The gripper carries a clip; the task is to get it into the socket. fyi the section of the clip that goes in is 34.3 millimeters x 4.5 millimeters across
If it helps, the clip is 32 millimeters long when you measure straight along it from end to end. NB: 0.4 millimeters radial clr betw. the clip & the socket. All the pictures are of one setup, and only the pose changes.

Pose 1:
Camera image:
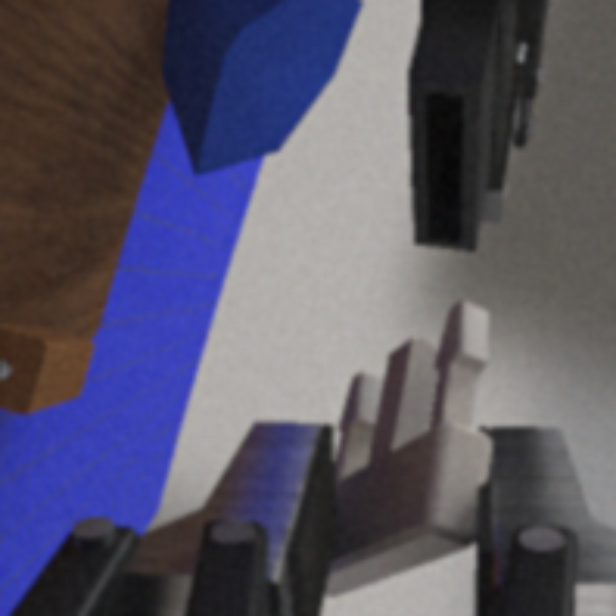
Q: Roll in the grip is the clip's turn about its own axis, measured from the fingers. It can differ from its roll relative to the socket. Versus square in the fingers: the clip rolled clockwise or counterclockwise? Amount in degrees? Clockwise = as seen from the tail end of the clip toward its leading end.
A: clockwise, 32°

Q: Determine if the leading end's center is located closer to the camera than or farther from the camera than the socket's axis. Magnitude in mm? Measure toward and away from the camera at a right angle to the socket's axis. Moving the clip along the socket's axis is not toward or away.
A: farther, 2.3 mm

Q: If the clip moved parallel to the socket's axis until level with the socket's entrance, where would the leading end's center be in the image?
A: [445, 183]

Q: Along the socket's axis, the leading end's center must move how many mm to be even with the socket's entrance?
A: 28.4 mm

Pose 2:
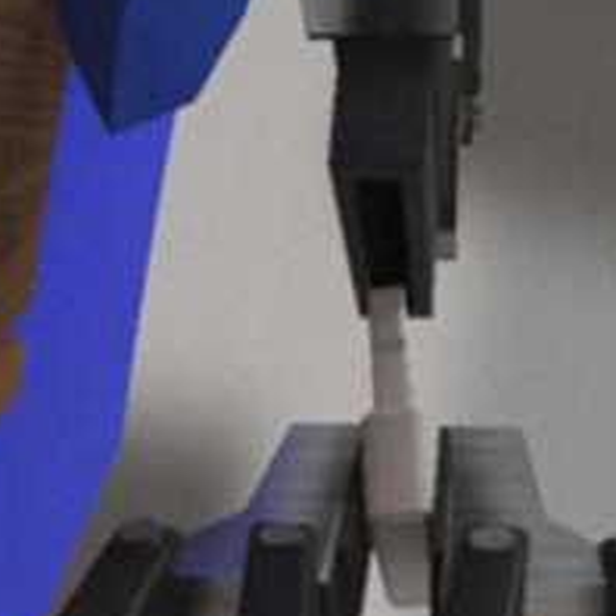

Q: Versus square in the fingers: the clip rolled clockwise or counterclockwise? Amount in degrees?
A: 0°

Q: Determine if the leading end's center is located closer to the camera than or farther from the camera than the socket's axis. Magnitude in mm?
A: farther, 21.3 mm

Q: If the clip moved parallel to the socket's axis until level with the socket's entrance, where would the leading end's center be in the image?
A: [393, 323]

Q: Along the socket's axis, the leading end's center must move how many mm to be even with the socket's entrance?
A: 3.4 mm

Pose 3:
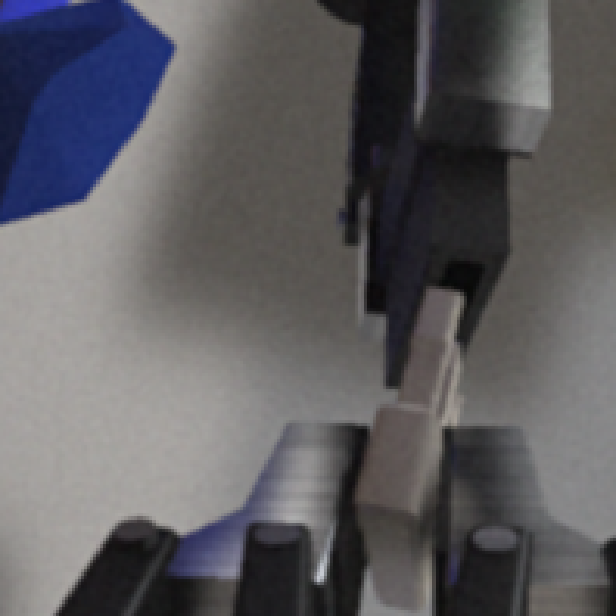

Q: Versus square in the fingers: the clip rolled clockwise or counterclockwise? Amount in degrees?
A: 0°

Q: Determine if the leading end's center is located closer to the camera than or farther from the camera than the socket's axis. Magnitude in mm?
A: closer, 4.7 mm

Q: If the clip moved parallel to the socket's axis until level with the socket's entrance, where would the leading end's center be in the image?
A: [445, 311]

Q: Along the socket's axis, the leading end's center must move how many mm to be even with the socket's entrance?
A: 6.2 mm
